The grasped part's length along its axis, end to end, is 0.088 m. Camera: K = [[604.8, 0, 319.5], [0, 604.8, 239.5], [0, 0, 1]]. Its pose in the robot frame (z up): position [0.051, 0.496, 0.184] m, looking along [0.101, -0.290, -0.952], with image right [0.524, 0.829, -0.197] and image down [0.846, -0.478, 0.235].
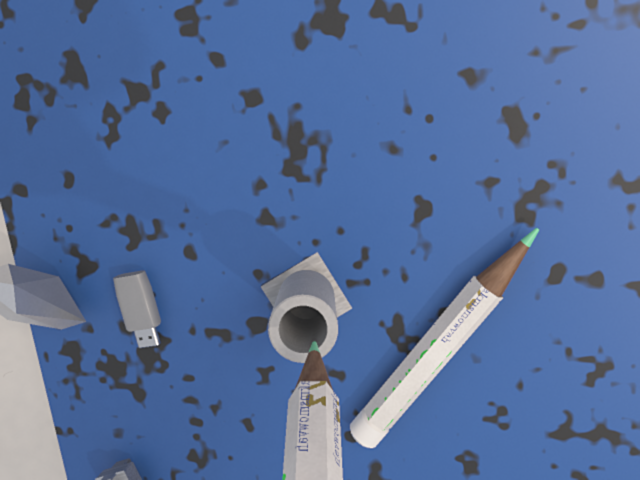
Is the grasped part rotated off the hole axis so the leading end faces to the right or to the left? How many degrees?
left, 1°
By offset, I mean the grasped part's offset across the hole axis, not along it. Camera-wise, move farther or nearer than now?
Nearer
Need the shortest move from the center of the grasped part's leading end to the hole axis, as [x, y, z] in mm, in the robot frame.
[-2.8, -1.7, 0.4]
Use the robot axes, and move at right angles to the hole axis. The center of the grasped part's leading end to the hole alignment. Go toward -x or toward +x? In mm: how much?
-x, 2.8 mm
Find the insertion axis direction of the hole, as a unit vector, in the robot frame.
[0.00, -0.23, -0.97]
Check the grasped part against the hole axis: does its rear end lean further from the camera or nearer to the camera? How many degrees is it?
further, 16°
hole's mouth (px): (303, 329)
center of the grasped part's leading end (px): (314, 343)
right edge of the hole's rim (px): (327, 331)
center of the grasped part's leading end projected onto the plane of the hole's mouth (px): (314, 335)
